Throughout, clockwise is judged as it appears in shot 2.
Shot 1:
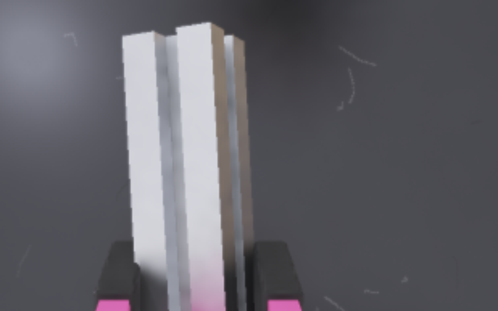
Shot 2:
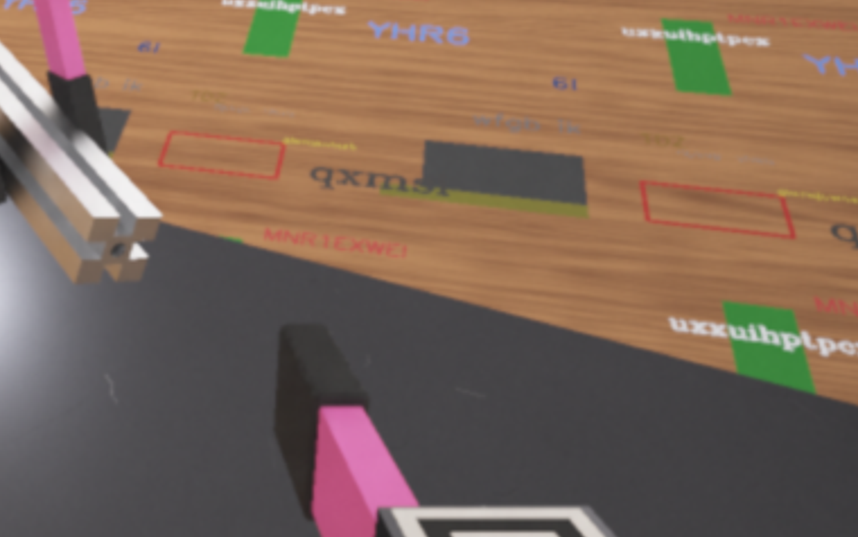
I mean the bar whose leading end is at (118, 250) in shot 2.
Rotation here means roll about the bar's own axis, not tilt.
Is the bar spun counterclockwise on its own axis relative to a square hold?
No
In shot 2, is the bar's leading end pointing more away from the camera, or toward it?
Toward
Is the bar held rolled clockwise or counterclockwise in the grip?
Clockwise
